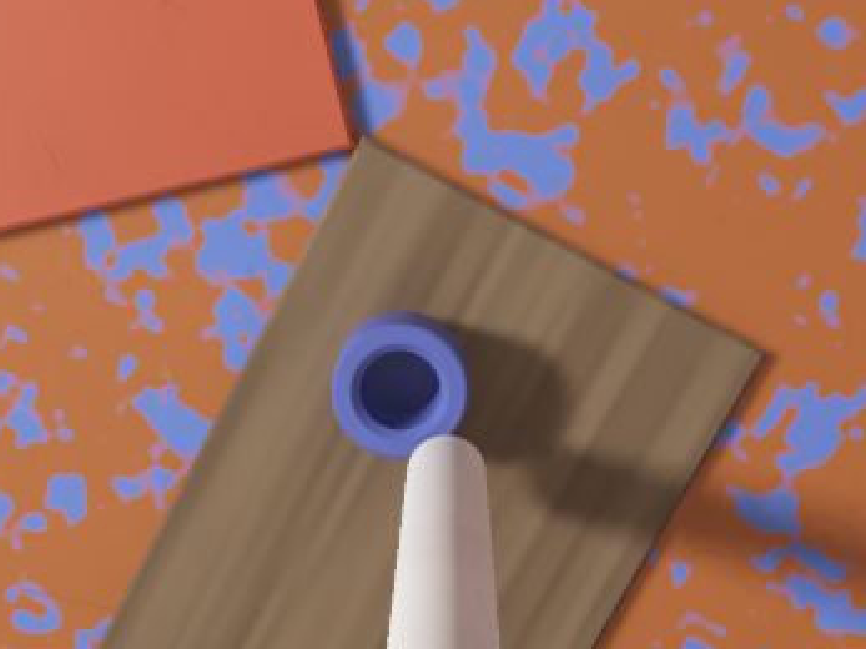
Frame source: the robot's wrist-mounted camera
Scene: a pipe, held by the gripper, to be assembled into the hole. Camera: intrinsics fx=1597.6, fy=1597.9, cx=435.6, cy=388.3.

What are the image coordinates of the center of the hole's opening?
(400, 392)

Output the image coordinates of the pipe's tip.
(446, 473)

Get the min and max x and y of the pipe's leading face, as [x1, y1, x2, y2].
[407, 435, 485, 510]

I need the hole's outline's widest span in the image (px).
81 px

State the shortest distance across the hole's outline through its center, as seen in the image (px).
79 px

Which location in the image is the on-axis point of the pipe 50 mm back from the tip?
(444, 605)

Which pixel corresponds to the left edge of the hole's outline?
(359, 392)

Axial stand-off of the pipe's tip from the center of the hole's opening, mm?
Hard to tell from nearly end-on: about 0 to 18 mm. A look from the side would settle it.

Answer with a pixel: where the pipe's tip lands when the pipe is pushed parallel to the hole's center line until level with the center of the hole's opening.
(446, 470)

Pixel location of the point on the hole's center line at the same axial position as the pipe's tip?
(399, 394)

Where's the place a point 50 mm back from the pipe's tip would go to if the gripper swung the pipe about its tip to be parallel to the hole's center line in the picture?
(444, 605)

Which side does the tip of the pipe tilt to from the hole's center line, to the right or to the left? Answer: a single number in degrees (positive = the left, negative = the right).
0

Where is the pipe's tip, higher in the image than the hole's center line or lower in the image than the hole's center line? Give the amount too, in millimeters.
lower, 10 mm

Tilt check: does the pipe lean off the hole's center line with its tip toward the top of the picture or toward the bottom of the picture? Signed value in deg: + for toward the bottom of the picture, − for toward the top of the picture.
0
